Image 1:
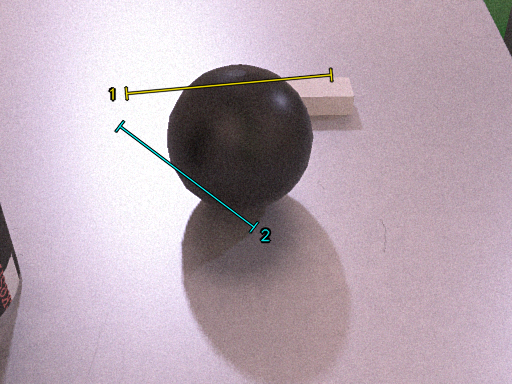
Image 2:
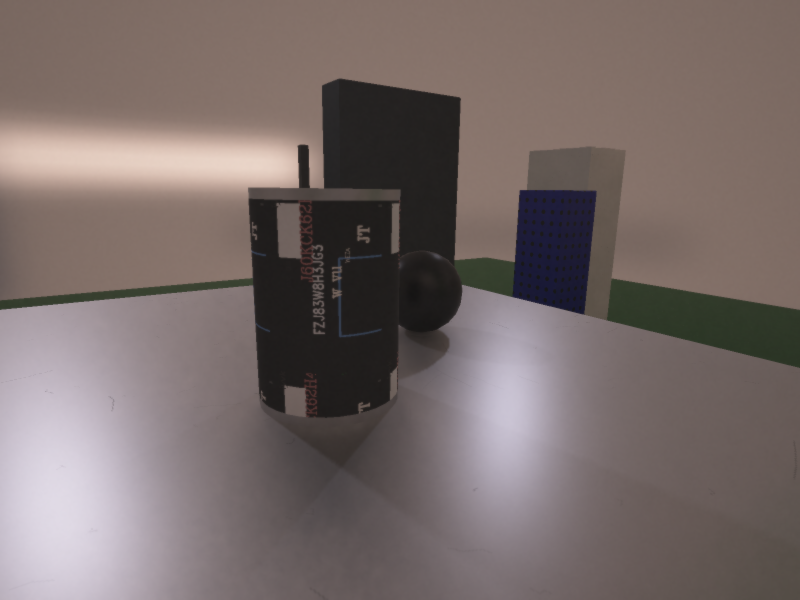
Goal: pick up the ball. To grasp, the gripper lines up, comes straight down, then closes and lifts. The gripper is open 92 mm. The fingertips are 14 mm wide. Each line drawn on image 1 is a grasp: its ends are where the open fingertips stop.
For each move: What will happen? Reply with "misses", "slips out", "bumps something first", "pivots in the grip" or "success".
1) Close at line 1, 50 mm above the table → slips out
